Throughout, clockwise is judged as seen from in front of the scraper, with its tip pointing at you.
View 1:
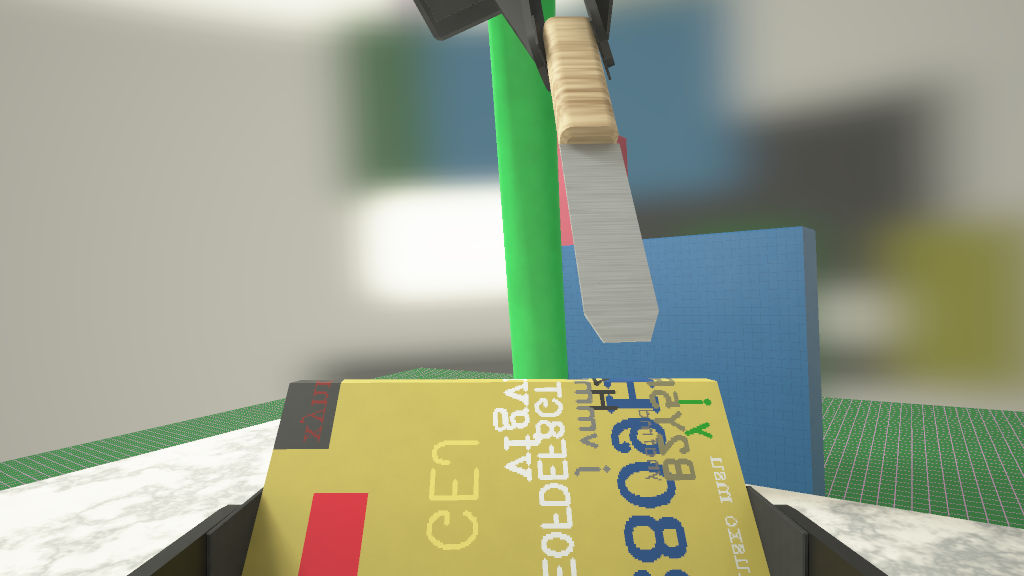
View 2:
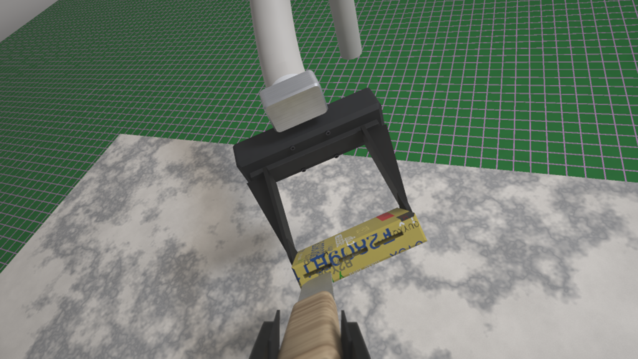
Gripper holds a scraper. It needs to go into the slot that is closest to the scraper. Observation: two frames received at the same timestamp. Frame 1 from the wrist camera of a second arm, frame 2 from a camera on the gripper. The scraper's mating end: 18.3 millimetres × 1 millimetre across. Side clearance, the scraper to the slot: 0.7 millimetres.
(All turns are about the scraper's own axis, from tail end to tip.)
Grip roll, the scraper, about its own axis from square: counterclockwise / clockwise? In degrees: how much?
24 deg clockwise

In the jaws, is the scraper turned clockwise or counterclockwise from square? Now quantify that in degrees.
24 deg clockwise
